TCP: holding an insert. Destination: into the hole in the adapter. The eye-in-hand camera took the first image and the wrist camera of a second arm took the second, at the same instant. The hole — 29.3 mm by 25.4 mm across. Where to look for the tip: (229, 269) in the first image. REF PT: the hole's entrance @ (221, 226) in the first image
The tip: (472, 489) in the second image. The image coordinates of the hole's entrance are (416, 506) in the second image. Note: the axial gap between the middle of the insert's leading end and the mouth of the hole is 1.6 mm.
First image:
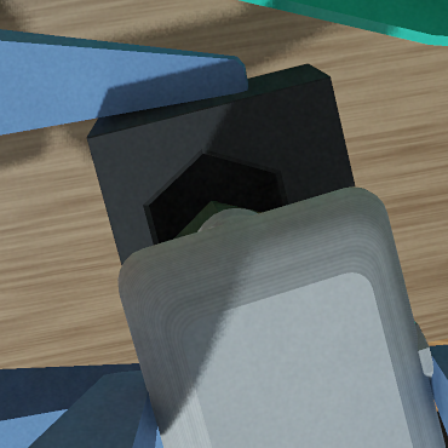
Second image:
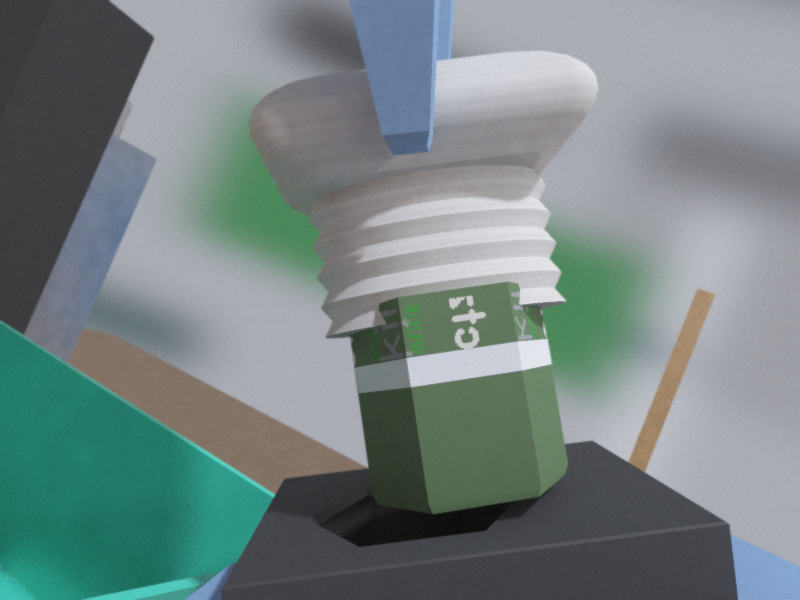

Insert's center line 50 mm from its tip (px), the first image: (288, 382)
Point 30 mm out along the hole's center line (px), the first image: (231, 283)
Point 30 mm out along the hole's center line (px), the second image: (393, 301)
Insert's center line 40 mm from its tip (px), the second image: (430, 222)
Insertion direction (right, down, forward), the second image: [0.11, 0.99, 0.00]
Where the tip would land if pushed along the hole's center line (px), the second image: (473, 500)
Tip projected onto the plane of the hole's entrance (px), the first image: (229, 266)
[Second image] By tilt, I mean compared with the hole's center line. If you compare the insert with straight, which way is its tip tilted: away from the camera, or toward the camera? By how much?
Toward the camera, 6 degrees
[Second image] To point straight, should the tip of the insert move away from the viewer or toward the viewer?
away
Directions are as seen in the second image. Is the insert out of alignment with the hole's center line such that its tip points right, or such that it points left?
Right
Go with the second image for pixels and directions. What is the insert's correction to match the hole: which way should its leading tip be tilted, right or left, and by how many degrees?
Left, 2 degrees
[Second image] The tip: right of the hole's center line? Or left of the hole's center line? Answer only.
Right
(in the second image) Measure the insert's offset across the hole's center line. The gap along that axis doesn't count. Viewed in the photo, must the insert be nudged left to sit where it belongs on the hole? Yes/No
Yes
